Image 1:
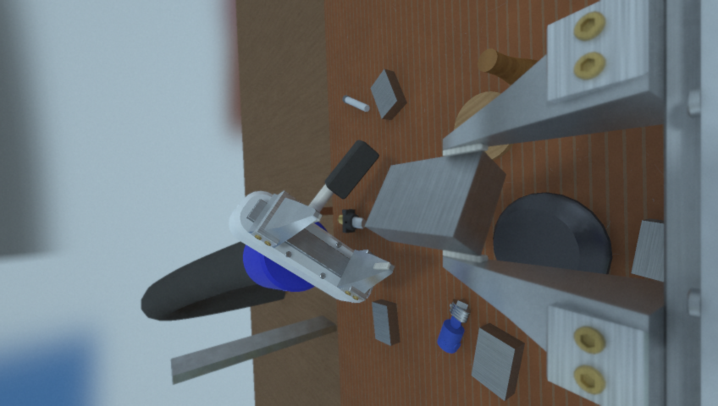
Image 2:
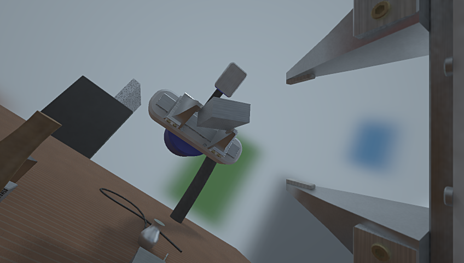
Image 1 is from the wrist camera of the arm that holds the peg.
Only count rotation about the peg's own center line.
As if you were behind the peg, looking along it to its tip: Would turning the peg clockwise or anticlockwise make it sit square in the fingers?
Anticlockwise
